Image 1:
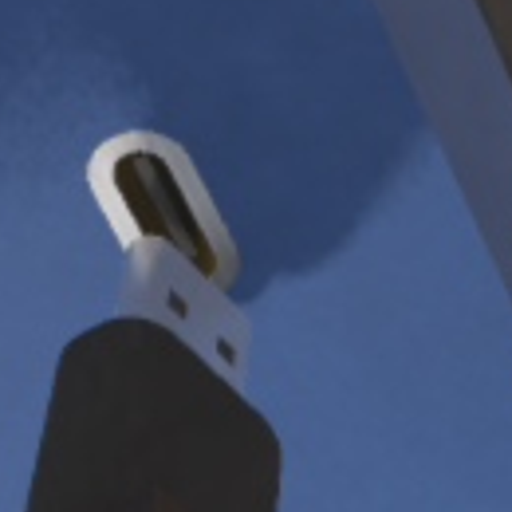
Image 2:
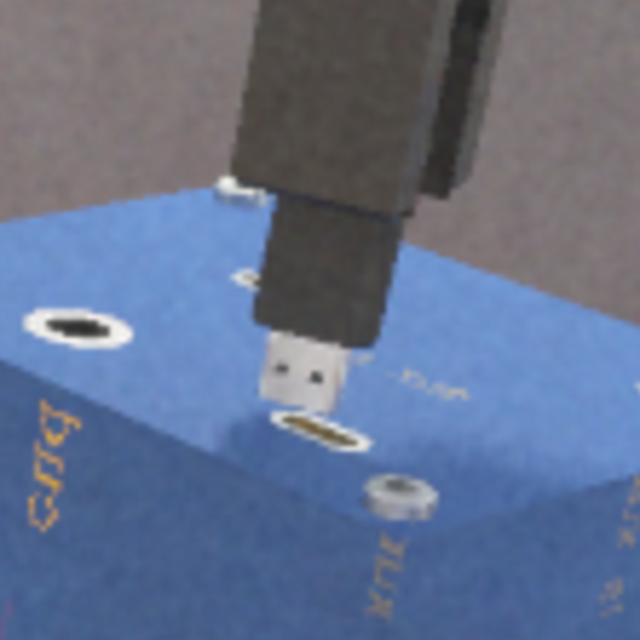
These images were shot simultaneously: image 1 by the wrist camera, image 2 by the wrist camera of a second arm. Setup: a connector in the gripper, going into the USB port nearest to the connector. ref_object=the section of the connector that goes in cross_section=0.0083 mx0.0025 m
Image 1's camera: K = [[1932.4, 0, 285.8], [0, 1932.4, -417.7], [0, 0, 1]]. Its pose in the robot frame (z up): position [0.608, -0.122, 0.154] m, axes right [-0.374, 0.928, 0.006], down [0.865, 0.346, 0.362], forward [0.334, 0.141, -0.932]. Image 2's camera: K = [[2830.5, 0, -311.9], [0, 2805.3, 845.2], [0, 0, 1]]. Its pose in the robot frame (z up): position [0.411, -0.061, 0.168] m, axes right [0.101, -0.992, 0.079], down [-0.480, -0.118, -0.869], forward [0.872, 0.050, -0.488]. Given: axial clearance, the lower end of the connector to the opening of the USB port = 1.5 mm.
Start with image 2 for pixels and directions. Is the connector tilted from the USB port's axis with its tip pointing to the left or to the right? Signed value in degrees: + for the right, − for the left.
-1
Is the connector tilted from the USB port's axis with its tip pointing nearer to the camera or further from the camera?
nearer
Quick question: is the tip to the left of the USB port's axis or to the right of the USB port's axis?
left
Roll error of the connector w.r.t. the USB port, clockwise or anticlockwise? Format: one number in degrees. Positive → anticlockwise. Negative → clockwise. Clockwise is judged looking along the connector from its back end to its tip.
16
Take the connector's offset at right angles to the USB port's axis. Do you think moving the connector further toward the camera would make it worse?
No
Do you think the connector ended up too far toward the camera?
No
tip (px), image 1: (189, 286)
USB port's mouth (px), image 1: (164, 218)
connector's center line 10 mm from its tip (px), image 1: (164, 455)
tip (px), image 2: (296, 405)
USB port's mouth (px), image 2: (319, 431)
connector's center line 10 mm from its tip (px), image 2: (319, 303)
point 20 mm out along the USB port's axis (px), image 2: (360, 227)
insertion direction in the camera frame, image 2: [-0.08, 0.87, 0.49]
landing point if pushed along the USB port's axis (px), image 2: (293, 420)
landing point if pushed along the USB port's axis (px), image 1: (191, 265)
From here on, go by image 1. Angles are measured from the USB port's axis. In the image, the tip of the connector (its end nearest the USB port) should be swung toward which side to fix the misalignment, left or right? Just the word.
left
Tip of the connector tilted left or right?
Right
